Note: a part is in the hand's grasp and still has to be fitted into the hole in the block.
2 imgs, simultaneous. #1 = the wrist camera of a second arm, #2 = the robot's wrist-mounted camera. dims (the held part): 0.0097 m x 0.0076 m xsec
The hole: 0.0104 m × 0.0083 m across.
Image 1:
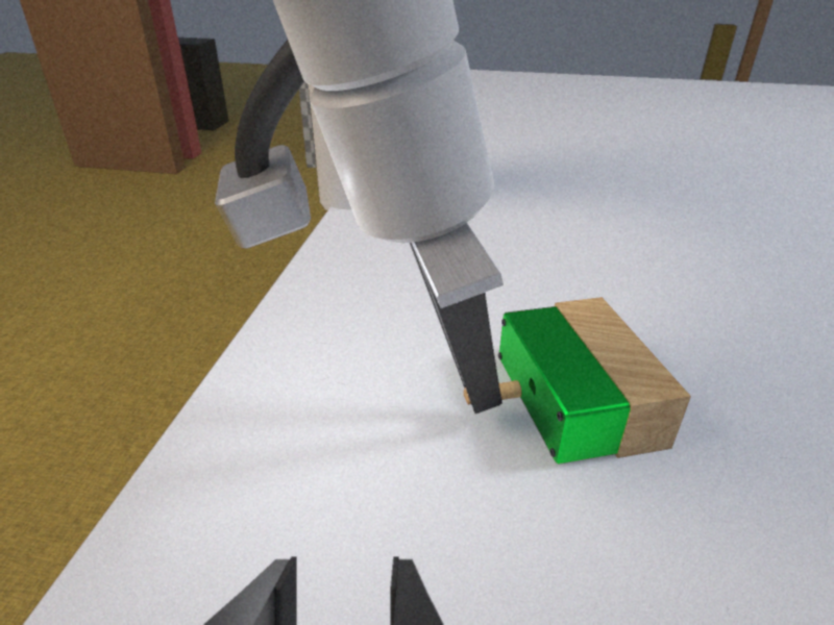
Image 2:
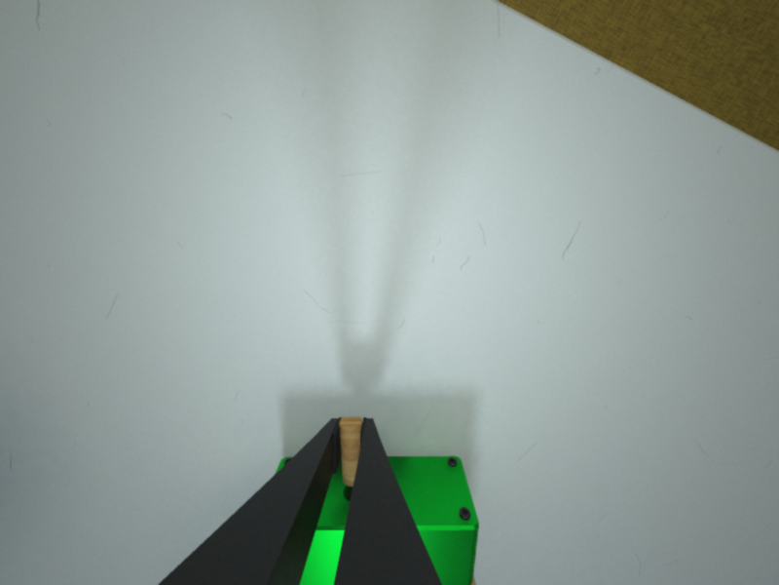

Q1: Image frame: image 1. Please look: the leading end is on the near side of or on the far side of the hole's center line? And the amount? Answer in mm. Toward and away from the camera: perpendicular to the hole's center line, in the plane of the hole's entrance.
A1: near side, 0.1 mm
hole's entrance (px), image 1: (532, 386)
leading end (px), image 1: (518, 388)
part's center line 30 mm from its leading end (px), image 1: (467, 396)
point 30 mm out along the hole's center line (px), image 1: (481, 394)
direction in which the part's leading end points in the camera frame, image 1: [0.98, -0.11, 0.18]
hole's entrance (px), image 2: (354, 491)
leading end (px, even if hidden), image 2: (353, 477)
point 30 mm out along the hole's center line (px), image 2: (351, 438)
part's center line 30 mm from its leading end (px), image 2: (350, 423)
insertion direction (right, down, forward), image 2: [0.00, 0.96, 0.28]
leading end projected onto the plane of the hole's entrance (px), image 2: (354, 491)
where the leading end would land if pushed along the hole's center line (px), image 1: (532, 386)
